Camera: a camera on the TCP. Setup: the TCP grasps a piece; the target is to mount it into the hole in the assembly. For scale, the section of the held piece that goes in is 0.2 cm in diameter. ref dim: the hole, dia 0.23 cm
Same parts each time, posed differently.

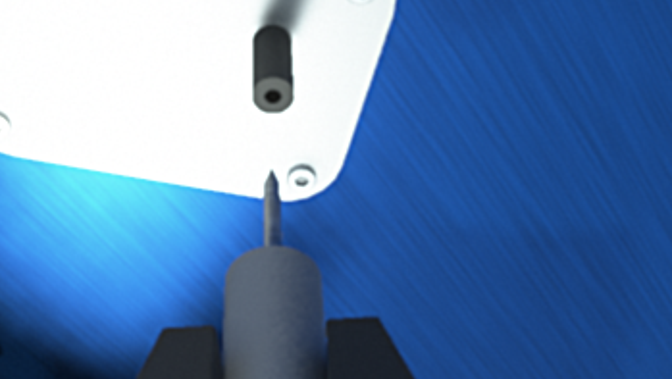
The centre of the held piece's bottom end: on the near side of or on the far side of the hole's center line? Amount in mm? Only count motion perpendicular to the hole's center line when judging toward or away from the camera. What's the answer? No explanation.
near side, 1.0 mm

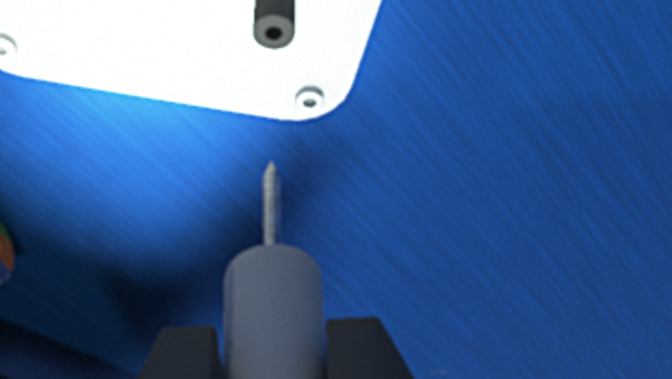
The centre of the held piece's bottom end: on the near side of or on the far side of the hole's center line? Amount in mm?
far side, 2.1 mm

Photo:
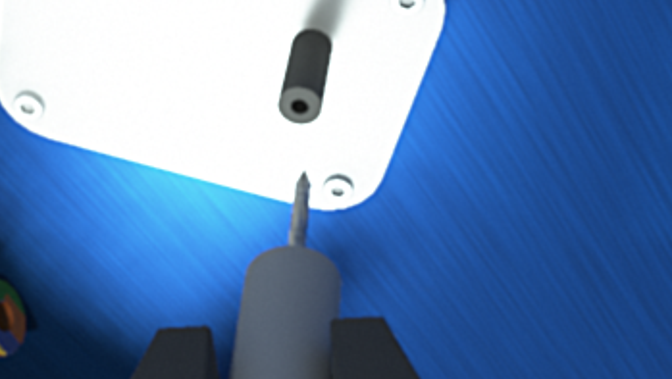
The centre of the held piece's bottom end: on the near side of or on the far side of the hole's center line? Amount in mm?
far side, 1.5 mm

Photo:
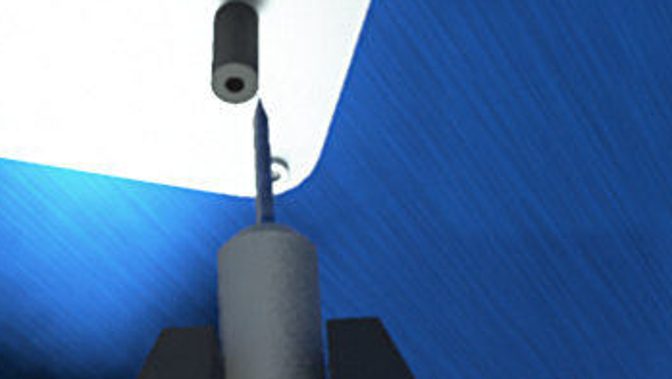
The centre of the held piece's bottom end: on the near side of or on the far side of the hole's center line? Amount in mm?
near side, 1.2 mm

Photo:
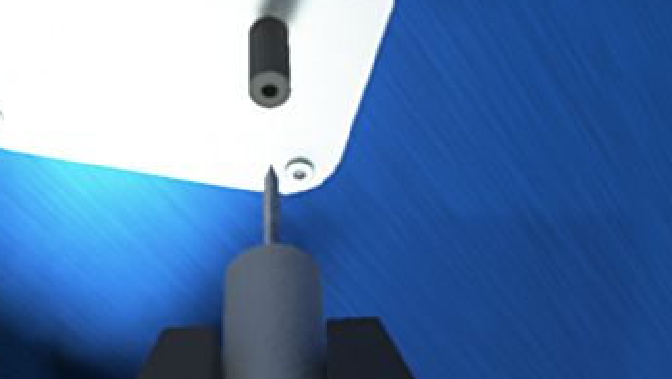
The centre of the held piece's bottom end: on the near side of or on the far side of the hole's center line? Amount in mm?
0.0 mm

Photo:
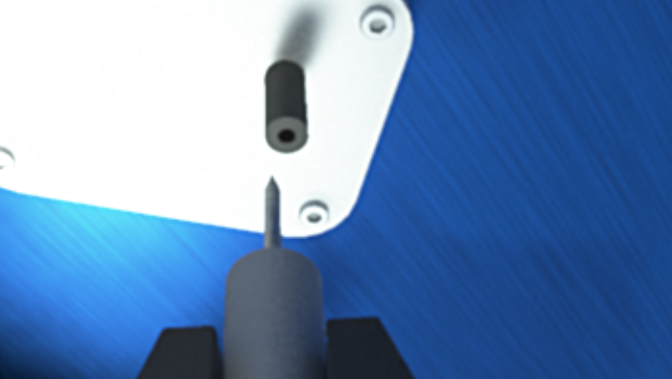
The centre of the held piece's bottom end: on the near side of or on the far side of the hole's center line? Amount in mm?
near side, 1.2 mm

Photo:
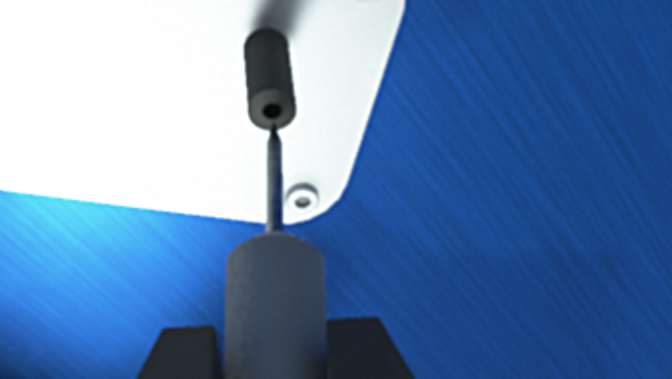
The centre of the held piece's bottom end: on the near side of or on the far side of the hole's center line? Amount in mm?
far side, 1.7 mm

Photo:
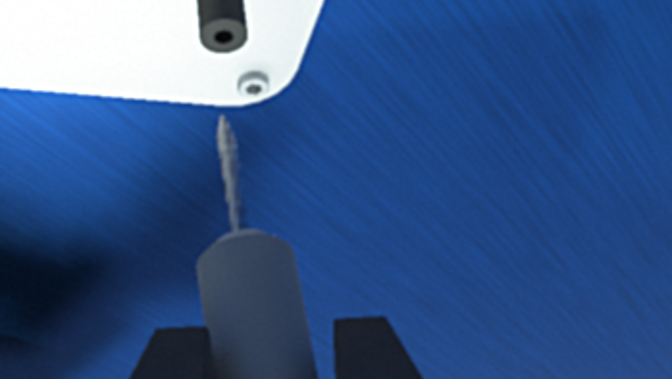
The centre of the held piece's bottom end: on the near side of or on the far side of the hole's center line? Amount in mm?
far side, 2.4 mm
